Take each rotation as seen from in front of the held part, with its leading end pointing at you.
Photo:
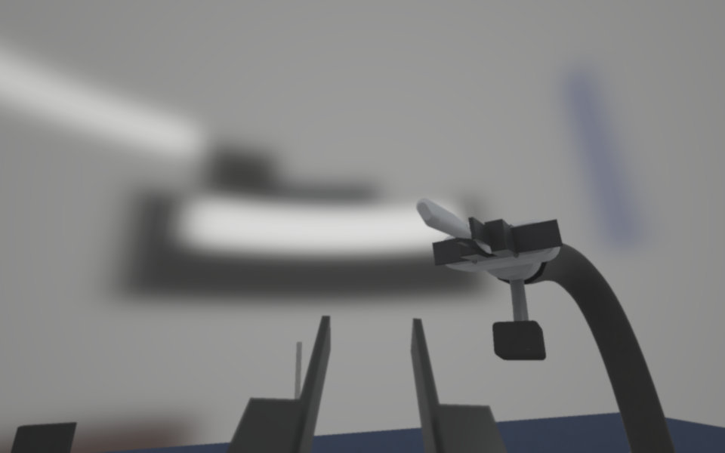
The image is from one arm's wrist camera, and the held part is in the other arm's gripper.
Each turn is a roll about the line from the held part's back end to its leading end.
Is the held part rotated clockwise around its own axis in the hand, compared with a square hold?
No
